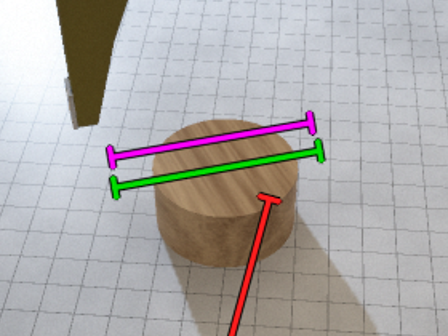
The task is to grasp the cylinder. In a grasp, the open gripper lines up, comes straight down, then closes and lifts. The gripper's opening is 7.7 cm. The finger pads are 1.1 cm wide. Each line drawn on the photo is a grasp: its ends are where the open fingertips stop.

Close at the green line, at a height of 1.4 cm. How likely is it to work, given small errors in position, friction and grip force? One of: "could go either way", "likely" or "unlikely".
likely
